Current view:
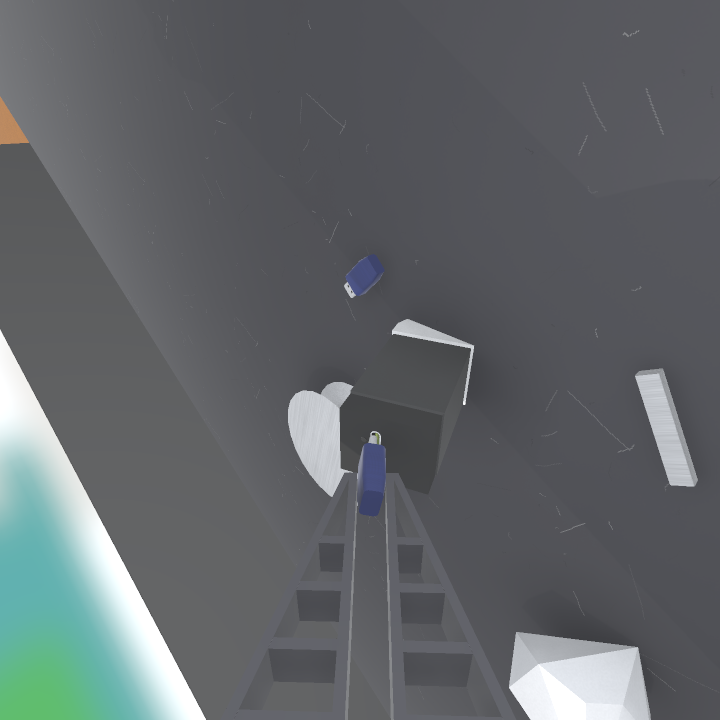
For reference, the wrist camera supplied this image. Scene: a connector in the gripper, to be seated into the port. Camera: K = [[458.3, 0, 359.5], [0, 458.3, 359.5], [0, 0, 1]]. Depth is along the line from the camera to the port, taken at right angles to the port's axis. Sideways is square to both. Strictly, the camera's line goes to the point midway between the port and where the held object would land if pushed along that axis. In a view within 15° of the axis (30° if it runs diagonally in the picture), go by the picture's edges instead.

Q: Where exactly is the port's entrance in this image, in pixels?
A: (375, 442)

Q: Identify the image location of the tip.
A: (371, 444)

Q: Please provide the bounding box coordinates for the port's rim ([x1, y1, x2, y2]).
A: [371, 432, 379, 451]

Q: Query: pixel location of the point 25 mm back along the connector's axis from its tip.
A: (371, 496)

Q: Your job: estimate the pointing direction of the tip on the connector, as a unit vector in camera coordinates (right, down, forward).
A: [0.03, -0.48, 0.88]

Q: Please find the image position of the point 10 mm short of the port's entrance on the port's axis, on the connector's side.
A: (365, 460)

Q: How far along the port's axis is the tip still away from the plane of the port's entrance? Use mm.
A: 4 mm

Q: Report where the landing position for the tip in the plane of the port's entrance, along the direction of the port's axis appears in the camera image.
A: (375, 437)

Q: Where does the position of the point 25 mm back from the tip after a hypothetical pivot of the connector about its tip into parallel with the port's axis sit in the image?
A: (342, 494)

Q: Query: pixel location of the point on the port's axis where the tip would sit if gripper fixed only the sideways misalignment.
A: (371, 448)

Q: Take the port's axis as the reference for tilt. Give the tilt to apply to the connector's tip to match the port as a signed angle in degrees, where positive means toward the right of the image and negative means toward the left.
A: +18.3°

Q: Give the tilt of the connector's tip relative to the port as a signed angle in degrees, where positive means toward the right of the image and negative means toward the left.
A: -18.3°

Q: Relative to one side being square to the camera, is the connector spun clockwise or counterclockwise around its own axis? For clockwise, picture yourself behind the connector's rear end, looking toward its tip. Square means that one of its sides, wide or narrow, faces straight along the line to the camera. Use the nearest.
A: Clockwise

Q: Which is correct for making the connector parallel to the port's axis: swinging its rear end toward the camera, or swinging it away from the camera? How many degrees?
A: Away, 9.7°

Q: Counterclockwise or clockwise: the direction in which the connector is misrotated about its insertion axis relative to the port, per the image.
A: clockwise

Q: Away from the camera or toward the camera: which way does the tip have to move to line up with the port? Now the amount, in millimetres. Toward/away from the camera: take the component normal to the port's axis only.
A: Away, 2 mm

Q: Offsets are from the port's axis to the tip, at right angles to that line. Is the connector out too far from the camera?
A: No

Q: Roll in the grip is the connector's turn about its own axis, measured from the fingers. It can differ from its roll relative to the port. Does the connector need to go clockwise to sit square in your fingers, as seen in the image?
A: No

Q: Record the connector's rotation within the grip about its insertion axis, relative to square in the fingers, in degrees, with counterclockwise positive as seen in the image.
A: -11.0°
